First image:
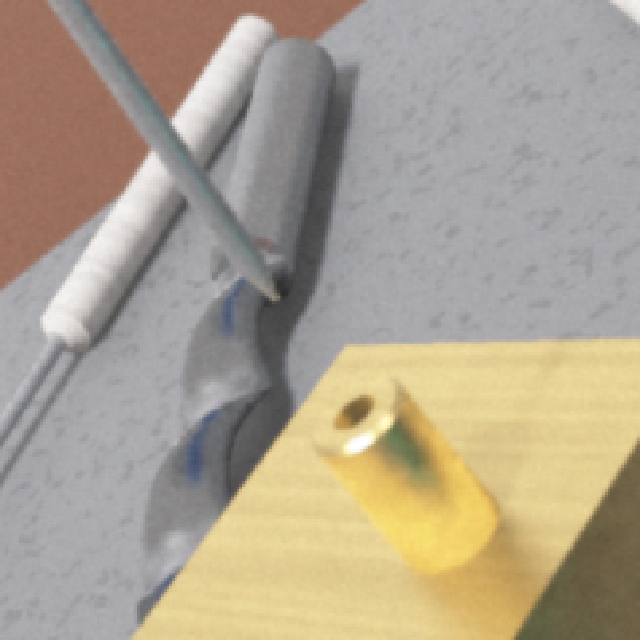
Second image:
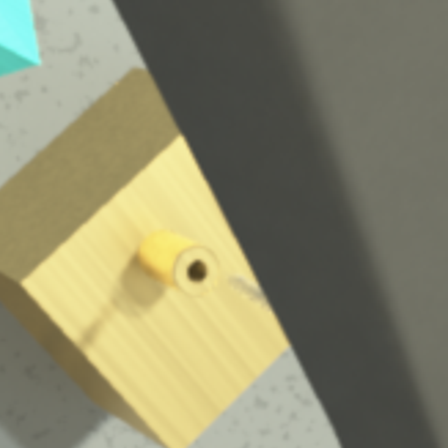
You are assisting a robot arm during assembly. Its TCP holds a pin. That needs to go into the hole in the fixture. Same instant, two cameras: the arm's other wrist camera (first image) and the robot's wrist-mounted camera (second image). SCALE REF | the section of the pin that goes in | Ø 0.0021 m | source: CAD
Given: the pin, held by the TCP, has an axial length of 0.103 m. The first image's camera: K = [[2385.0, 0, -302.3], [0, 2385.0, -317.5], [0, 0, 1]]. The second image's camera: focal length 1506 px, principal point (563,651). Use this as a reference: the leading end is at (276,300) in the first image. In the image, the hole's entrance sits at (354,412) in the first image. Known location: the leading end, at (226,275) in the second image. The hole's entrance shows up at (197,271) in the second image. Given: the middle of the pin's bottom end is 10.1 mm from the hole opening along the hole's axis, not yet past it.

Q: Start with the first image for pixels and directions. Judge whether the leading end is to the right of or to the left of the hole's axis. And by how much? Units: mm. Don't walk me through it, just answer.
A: 0.7 mm right
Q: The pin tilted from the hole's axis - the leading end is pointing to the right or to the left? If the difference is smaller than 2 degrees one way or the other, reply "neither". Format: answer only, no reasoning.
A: Left
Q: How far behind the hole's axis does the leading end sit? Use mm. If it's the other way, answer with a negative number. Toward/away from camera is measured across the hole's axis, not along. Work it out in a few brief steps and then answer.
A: The first image: leading end at (276,300), hole at (354,412)
The second image: leading end at (226,275), hole at (197,271)
Let g be the gap along the axis, d the offset away from the first image's camera, and s the offset to the right in the first image
s ≈ 0.7 mm
In the first image it looks 8.2 mm out along the axis: 0.89 g + 0.45 d = 8.2
In the second image it looks -1.2 mm across the axis (down is positive): 0.83 d + 0.56 s = -1.2
Solving: g = 10.2 mm, d = -1.9 mm
Final answer: -1.9
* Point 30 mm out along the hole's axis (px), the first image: (74,67)
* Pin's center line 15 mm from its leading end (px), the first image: (145,112)
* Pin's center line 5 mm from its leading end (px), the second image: (242,285)
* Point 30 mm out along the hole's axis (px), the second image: (309,323)
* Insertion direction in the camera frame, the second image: [-0.63, -0.39, 0.67]
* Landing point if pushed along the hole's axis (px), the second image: (190,259)
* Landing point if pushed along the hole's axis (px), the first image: (371,417)
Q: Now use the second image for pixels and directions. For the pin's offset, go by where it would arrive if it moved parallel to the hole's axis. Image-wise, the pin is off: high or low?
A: High
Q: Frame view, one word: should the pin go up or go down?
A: down
